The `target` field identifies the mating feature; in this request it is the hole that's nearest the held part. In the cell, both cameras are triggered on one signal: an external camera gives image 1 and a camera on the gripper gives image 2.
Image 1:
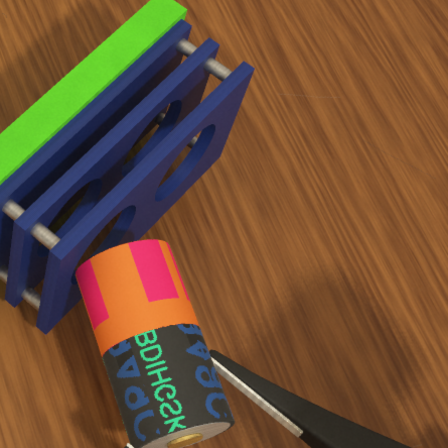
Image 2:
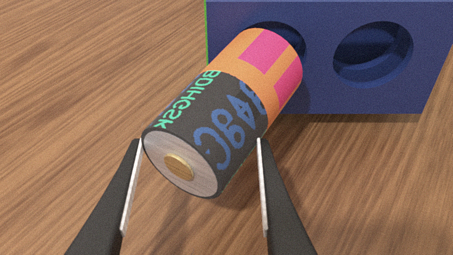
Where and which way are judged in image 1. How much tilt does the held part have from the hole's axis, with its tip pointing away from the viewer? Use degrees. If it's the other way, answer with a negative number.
10
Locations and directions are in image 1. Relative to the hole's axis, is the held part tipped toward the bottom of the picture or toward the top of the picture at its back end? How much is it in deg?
31° down
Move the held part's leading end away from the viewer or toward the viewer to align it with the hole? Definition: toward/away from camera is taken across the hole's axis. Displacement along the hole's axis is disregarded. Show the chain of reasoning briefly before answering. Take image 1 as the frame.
Image 1: tip at [122, 260], hole at [103, 245]
Image 2: tip at [266, 63], hole at [267, 56]
Let g be the gap along the axis, d the offset away from image 1's camera, and s the offset downward in image 1
s ≈ 0.2 mm
In image 1 it looks 7.9 mm out along the axis: 0.98 g + 0.22 d = 7.9
In image 2 it looks 2.5 mm out along the axis: 0.55 g + 0.81 d + 0.23 s = 2.5
Solving: g = 8.7 mm, d = -2.9 mm
Answer: Away
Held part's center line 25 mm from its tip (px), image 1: [146, 330]
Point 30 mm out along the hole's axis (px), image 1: [173, 301]
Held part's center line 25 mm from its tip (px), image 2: [235, 99]
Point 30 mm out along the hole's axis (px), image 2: [273, 100]
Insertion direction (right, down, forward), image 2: [0.00, -0.68, 0.73]
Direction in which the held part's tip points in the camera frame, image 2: [0.52, -0.64, 0.56]
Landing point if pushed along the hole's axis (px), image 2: [264, 52]
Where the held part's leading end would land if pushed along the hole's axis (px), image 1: [102, 244]
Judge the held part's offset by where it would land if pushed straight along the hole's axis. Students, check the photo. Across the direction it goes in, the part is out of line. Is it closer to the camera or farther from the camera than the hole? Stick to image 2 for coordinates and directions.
Closer
